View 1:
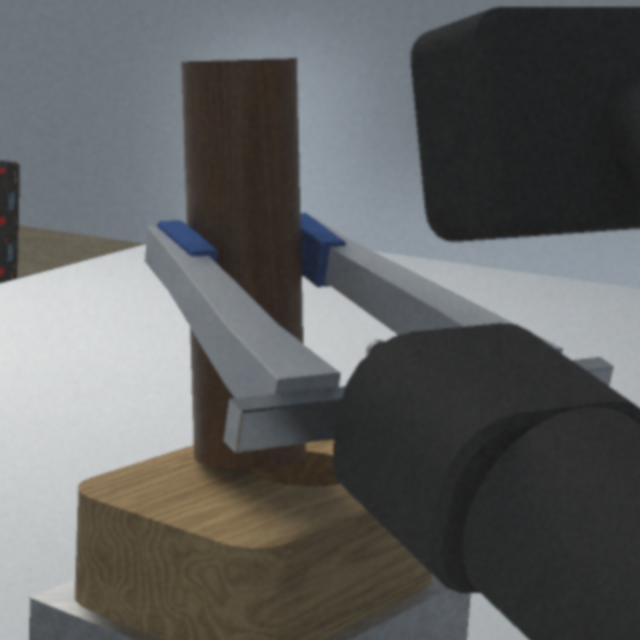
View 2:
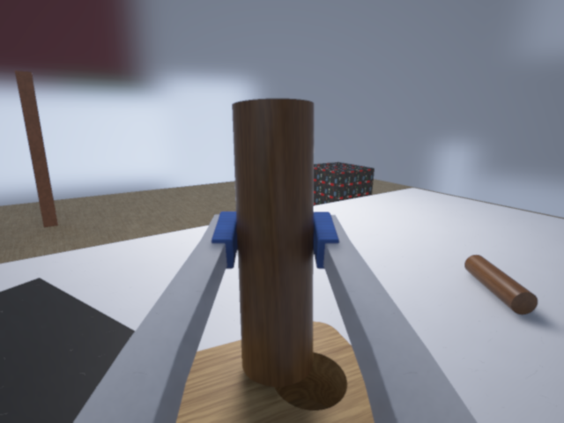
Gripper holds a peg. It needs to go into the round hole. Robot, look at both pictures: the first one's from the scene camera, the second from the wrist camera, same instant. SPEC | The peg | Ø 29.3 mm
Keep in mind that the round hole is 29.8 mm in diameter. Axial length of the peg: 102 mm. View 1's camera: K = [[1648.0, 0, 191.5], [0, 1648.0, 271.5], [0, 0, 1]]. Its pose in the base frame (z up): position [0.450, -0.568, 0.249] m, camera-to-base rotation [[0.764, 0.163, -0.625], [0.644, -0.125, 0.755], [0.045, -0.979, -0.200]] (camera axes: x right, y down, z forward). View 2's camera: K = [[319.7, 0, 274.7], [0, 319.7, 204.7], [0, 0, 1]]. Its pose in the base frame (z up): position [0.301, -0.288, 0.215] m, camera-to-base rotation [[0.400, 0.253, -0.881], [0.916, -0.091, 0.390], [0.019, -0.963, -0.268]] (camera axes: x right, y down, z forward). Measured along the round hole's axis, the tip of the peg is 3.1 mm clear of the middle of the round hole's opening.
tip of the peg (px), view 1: (250, 455)
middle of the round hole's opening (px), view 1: (302, 467)
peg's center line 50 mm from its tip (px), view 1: (244, 264)
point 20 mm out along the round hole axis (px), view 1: (307, 393)
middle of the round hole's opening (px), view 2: (309, 377)
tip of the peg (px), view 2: (277, 360)
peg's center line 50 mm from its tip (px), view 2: (275, 244)
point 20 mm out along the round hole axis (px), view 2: (311, 334)
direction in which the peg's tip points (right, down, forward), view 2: [0.02, 0.99, 0.17]
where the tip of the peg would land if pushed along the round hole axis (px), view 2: (277, 367)
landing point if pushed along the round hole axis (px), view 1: (249, 466)
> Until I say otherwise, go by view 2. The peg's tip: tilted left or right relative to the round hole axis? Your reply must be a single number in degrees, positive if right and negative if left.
3
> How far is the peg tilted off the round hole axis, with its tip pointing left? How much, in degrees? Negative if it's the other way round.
-3
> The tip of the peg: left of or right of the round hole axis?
left
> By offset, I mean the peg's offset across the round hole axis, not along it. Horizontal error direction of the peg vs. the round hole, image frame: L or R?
L
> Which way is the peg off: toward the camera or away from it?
Away from the camera, 4.3 mm.
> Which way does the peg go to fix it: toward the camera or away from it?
Toward the camera, 4.3 mm.
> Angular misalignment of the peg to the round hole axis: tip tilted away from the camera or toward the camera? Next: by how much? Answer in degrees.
toward, 5°
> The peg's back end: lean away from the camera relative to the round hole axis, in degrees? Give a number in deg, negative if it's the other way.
5
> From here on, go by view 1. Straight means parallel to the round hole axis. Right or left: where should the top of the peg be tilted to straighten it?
right
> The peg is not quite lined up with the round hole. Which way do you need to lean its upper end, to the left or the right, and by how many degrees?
To the right, 5°
